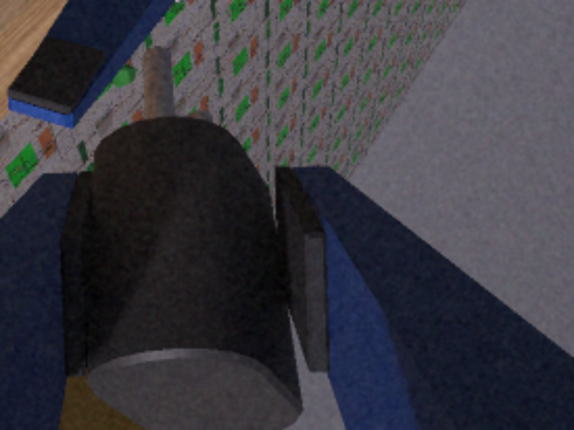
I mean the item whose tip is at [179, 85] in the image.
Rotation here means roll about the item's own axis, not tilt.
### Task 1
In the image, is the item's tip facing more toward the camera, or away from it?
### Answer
away
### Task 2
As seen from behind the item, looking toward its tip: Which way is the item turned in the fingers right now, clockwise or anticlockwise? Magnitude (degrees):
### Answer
anticlockwise, 20.8°
